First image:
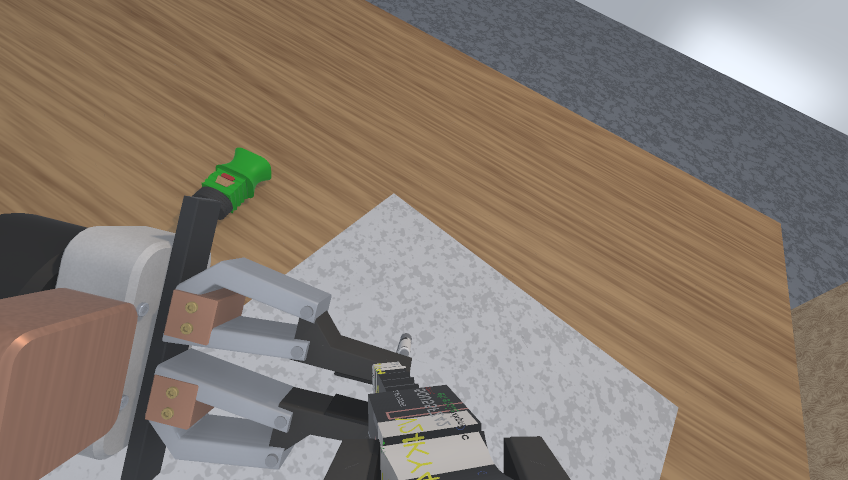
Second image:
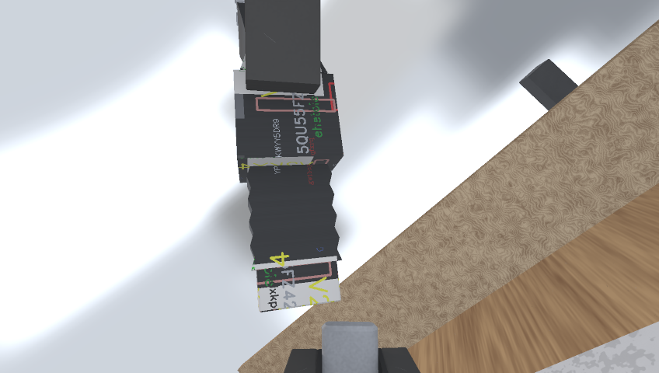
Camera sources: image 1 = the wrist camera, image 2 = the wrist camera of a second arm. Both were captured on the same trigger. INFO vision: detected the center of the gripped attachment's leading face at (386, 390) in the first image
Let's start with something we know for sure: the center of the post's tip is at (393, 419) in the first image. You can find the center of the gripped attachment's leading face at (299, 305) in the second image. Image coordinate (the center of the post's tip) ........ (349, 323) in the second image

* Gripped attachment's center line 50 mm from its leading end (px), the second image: (283, 117)
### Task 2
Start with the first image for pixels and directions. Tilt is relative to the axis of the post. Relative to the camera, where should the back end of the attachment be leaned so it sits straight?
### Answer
Away from the camera
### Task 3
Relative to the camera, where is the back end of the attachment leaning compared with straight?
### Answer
Toward the camera
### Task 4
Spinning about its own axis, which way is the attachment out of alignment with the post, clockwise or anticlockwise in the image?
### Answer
It's out anticlockwise.
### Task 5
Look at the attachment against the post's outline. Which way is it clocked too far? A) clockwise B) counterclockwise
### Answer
B
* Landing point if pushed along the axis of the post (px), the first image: (388, 383)
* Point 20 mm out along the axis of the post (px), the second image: (348, 245)
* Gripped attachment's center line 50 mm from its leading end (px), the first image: (425, 472)
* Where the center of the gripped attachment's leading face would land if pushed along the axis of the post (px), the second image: (299, 332)
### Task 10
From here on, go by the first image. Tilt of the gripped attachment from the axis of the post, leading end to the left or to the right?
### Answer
Left
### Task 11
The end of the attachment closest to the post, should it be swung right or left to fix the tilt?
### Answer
It should be swung right.
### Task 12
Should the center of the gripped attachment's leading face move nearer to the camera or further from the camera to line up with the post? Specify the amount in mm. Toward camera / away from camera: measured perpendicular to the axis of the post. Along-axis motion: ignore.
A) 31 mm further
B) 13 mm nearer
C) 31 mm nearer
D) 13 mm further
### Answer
D
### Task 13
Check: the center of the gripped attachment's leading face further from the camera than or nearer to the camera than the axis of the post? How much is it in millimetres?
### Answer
Nearer, 13 mm
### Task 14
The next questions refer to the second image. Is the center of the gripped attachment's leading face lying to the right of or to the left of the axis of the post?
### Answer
Left
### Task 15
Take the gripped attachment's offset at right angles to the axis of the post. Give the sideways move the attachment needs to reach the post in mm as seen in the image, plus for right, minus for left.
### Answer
+12 mm
